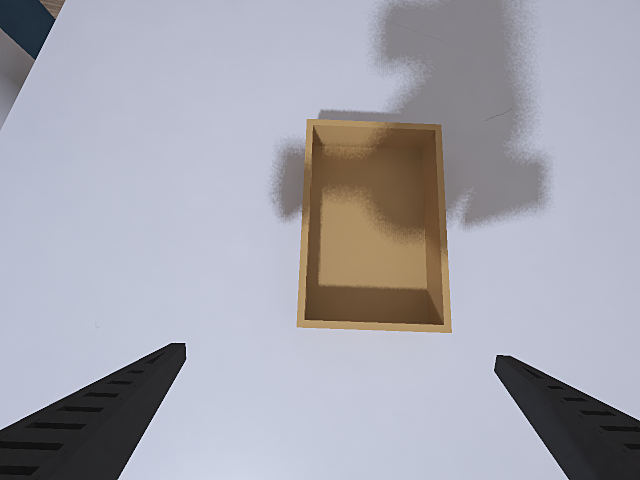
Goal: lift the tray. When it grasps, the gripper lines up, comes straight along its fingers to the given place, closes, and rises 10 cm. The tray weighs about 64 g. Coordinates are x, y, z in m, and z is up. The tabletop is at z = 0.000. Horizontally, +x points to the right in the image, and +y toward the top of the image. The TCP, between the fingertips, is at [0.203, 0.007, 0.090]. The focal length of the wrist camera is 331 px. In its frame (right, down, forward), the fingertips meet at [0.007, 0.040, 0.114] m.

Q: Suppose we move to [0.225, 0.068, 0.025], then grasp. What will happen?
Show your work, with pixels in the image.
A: Open fingertips: [276, 227] and [460, 235]
Their height above the table: 0.025 m
Way in: clear.
The fingers overlap it by 0.005 m from their tips.
Width at the pads: 0.082 m
Once gripped, the pads press on it head-on.
Weight: about 64 g
Center of mass: [368, 226]
The pads can hold that.
Answer: It's held firmly, and lifts cleanly.

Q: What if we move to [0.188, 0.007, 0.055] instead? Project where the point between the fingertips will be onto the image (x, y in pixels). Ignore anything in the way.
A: [301, 347]
